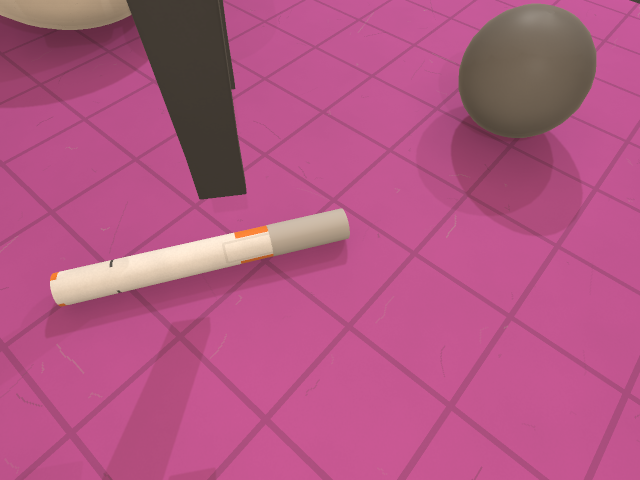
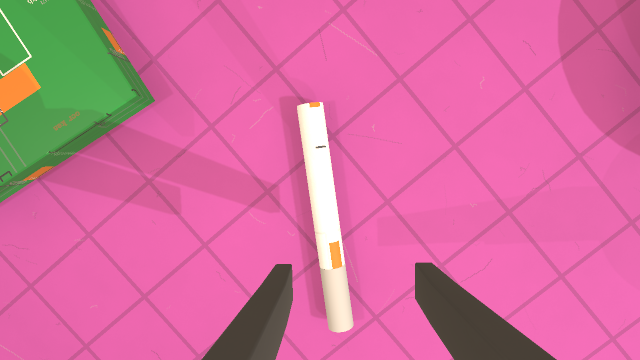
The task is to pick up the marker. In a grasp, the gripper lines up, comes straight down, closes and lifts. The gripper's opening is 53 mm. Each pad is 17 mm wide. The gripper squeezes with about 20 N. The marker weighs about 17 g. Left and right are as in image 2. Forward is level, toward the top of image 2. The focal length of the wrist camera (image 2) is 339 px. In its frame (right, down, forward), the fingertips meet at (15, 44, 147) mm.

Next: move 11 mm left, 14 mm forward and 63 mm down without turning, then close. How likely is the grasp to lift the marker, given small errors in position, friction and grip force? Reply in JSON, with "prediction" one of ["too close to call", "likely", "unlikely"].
{"prediction": "too close to call"}

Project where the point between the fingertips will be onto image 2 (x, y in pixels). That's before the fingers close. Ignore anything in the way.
(328, 220)
